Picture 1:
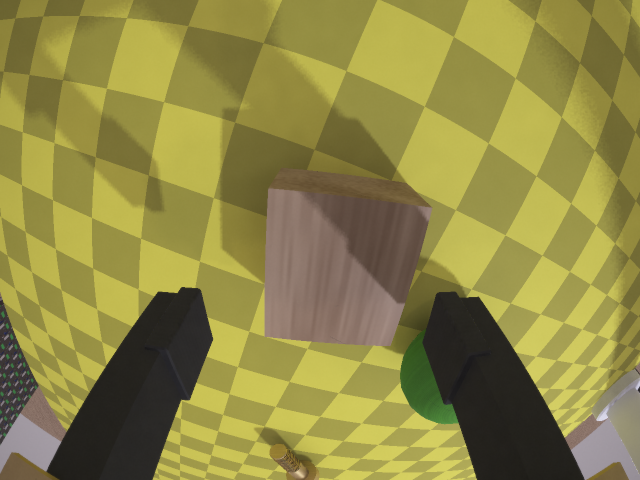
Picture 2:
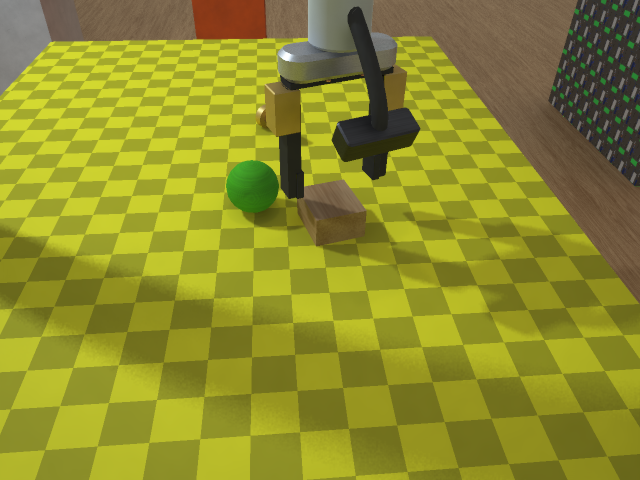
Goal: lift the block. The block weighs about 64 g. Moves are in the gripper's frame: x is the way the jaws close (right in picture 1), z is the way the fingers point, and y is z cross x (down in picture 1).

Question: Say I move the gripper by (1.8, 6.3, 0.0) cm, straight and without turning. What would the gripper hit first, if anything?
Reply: The ball

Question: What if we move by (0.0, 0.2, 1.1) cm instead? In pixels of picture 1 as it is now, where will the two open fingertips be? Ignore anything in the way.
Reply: (217, 301) and (419, 304)
